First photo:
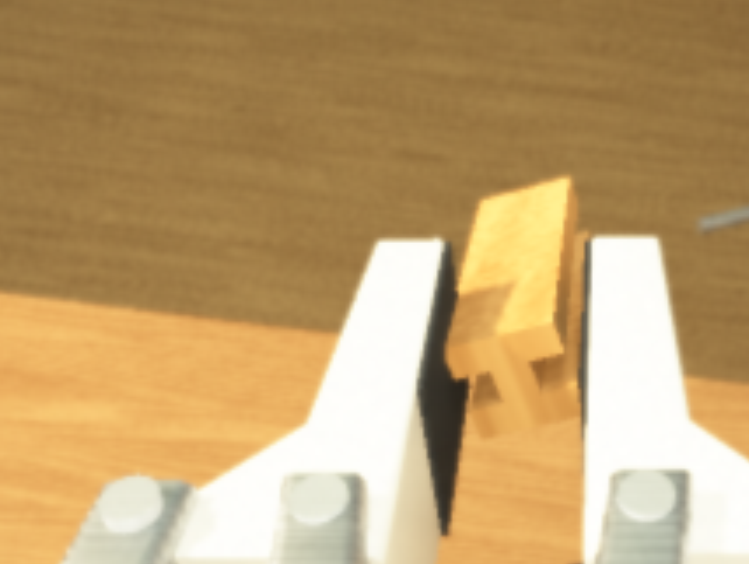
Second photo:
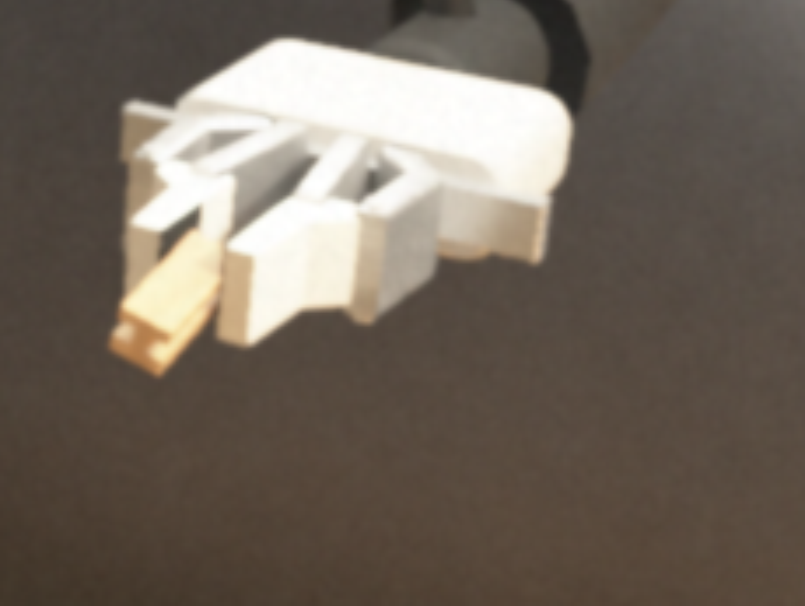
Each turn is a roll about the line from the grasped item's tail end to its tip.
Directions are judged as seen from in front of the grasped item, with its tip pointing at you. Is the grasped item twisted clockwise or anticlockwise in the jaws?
Clockwise
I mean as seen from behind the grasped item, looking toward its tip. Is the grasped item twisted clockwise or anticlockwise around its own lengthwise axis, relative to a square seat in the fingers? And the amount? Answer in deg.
16° anticlockwise
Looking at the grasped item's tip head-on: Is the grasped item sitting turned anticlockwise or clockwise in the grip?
Clockwise
